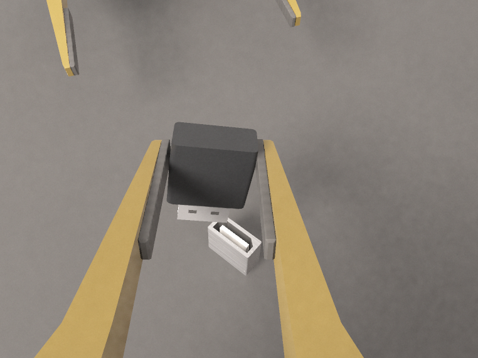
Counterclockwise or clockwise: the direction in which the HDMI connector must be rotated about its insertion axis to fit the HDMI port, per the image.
clockwise

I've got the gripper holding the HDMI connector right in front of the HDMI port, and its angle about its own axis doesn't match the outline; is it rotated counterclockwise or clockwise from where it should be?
It's rotated 41° counterclockwise from where it should be.

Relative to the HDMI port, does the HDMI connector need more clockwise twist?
Yes.

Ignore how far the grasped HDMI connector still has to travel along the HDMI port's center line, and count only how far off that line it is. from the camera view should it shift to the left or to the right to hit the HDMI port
to the right

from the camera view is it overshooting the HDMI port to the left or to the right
to the left

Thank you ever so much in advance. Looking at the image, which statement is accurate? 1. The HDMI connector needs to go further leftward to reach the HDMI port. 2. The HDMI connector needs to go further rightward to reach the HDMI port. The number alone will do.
2

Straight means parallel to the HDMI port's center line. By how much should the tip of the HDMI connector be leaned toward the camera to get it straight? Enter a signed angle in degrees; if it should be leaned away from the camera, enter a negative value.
-4°

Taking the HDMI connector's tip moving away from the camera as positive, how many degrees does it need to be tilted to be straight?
4°

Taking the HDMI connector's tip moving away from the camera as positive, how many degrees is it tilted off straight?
-4°

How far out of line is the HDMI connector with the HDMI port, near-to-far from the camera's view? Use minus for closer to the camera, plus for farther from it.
-3.9 mm

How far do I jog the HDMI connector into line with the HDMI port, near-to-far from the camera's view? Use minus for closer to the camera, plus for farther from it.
+3.9 mm

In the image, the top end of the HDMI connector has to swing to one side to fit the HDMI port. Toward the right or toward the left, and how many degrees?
Toward the left, 8°
